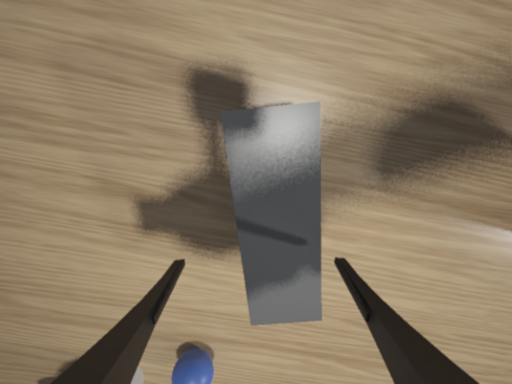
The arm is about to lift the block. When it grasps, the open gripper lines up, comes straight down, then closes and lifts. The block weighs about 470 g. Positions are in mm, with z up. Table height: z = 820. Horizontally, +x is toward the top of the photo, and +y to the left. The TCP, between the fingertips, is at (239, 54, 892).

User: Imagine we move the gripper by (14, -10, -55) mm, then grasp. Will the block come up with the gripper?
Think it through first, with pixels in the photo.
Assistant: Open fingertips: (215, 207) and (326, 205)
Their height above the table: 17 mm
Way in: clear.
The fingers overlap it by 45 mm from their tips.
Width at the pads: 53 mm
Once gripped, the pads press on it about 5° from head-on.
Weight: about 470 g
Center of mass: (275, 213), 2 mm horizontally from the middle of where it's gripped
The pads can hold that.
Answer: Yes

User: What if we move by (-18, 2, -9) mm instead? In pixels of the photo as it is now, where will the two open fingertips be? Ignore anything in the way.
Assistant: (188, 275) and (323, 273)

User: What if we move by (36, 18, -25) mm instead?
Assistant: (165, 194) and (300, 192)
